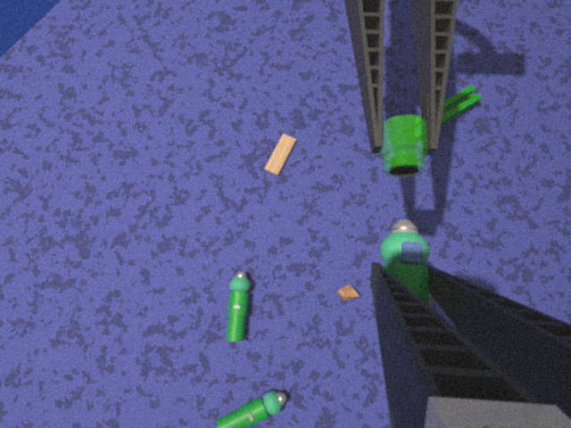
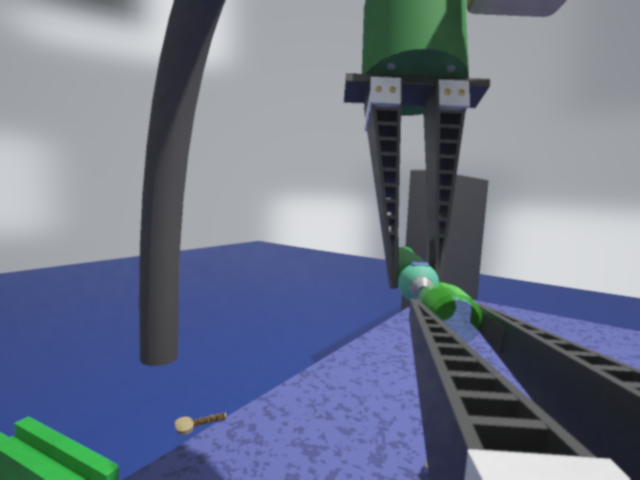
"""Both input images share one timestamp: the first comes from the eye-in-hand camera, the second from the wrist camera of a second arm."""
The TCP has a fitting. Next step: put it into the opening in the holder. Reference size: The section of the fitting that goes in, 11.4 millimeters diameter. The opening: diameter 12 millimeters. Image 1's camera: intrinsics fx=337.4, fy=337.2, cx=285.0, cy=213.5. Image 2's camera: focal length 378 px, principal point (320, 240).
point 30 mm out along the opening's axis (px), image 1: (405, 236)
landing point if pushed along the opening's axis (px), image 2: (436, 306)
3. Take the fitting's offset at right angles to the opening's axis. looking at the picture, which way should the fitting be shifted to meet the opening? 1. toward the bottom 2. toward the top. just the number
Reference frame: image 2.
2
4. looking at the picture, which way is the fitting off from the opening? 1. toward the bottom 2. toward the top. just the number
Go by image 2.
1
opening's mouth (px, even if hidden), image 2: (437, 302)
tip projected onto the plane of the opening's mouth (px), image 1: (403, 173)
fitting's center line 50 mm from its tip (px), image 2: (406, 264)
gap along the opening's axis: 23.0 mm
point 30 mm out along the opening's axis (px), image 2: (420, 284)
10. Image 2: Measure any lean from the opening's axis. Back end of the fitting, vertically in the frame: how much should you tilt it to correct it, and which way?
3°, down
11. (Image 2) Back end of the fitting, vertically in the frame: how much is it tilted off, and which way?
3°, up
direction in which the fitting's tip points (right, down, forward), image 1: [0.09, -0.96, 0.27]
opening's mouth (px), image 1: (403, 171)
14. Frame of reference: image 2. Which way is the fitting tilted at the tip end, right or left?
Left
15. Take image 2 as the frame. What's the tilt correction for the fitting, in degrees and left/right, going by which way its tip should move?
2° right
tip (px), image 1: (404, 221)
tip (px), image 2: (423, 291)
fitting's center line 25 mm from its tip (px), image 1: (404, 278)
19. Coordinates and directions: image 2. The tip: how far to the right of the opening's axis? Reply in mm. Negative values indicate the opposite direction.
-0.3
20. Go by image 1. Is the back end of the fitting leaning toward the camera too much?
Yes
